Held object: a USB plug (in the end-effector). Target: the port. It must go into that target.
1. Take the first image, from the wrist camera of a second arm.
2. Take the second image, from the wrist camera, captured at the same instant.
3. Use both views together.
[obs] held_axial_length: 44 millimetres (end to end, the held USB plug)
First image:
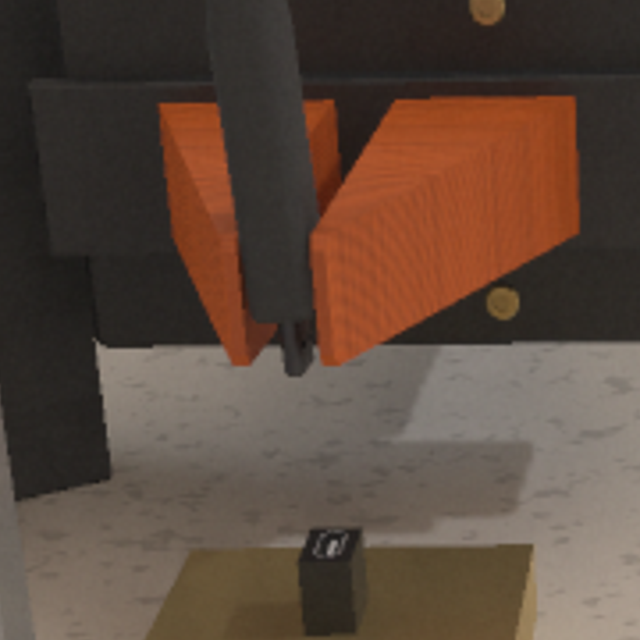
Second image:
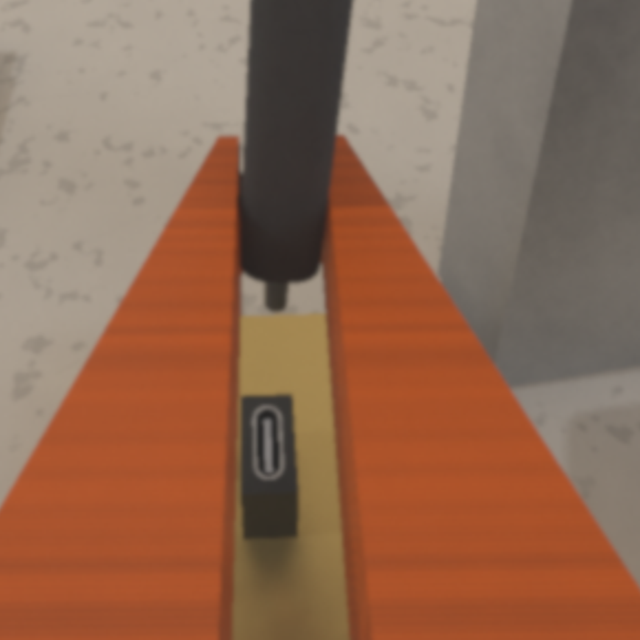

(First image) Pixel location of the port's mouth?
(330, 544)
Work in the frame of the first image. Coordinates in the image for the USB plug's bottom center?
(300, 368)
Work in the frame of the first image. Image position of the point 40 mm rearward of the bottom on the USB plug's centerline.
(248, 15)
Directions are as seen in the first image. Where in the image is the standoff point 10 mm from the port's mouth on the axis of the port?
(323, 466)
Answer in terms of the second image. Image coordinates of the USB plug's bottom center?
(275, 282)
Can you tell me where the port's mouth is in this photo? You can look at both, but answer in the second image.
(267, 441)
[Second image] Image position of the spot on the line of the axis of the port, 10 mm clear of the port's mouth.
(267, 389)
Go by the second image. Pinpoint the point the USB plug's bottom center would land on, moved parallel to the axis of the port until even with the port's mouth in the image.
(276, 412)
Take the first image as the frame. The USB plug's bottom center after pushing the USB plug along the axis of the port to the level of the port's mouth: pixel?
(317, 554)
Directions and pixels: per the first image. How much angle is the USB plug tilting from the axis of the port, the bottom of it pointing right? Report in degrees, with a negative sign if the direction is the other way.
3
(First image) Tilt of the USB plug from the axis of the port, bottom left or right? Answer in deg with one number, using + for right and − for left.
3
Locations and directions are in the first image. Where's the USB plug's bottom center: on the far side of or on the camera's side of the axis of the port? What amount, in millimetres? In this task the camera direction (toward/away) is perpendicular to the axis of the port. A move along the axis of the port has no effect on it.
Camera's side, 4 mm
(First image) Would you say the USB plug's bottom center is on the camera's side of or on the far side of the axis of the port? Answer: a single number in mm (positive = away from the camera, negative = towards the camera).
-4
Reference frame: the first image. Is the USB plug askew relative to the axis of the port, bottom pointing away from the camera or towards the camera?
Towards
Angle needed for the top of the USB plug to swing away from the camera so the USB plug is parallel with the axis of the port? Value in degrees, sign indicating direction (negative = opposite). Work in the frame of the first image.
-2
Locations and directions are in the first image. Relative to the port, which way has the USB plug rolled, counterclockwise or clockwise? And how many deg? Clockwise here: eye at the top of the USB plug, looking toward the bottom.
Clockwise, 2°
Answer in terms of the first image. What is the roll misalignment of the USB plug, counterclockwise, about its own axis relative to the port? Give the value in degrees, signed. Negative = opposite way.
-2
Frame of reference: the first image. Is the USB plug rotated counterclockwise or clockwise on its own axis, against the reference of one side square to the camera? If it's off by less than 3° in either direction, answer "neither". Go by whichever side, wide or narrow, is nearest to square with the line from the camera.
Clockwise
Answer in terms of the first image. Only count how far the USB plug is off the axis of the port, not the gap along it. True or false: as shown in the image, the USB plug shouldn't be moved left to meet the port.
True
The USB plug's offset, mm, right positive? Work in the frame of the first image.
-2 mm
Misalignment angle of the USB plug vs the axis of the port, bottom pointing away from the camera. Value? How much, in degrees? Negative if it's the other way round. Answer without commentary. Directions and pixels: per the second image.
1
